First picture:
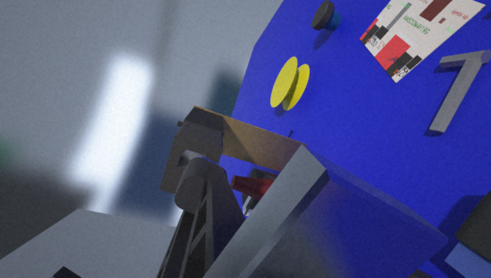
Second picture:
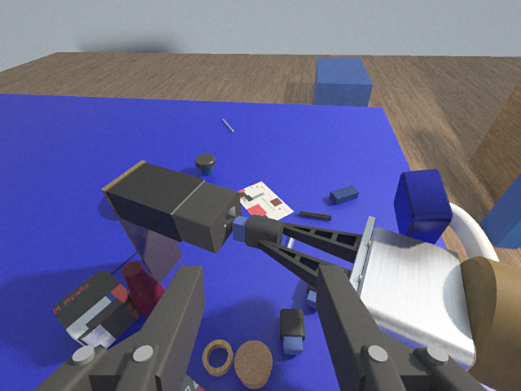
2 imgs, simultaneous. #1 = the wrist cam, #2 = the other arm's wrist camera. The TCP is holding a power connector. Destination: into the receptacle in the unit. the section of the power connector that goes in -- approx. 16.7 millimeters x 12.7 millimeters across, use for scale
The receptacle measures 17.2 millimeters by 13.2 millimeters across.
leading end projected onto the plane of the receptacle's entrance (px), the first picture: (206, 165)
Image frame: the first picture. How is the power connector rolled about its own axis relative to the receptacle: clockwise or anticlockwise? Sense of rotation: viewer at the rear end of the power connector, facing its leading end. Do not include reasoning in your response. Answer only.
clockwise
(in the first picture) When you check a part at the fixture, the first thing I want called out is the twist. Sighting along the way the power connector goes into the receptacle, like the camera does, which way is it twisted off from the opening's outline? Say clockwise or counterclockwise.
clockwise
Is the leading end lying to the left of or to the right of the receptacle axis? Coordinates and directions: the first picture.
right
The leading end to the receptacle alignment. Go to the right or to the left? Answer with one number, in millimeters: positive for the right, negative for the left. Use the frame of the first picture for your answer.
-9
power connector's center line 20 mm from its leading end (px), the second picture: (260, 232)
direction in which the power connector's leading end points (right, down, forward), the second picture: [-0.94, -0.20, 0.28]
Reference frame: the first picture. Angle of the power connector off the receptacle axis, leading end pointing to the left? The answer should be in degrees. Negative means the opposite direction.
0.1
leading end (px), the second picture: (236, 226)
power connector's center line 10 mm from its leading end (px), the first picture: (205, 174)
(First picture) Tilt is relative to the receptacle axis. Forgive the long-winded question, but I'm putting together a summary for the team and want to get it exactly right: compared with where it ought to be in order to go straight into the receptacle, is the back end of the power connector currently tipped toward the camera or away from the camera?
Toward
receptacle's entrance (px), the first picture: (192, 161)
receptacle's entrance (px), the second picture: (231, 217)
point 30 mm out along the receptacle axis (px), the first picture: (185, 188)
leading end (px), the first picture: (205, 168)
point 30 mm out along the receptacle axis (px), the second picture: (267, 229)
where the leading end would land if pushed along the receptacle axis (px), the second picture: (232, 225)
